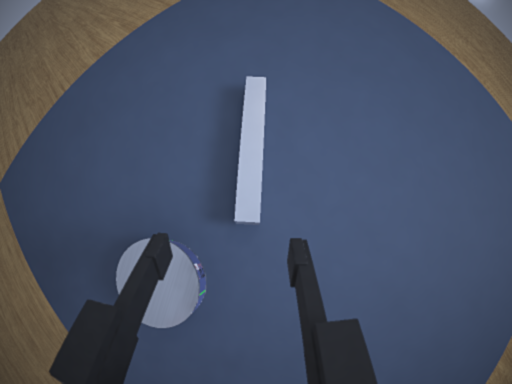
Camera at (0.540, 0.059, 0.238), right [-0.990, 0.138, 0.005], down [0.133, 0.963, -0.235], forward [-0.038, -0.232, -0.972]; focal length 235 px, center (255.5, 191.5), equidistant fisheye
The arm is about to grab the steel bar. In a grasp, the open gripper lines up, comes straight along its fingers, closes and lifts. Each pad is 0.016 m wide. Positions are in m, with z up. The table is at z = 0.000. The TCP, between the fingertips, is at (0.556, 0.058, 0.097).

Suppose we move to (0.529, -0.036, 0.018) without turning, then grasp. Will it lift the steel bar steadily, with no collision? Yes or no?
Yes
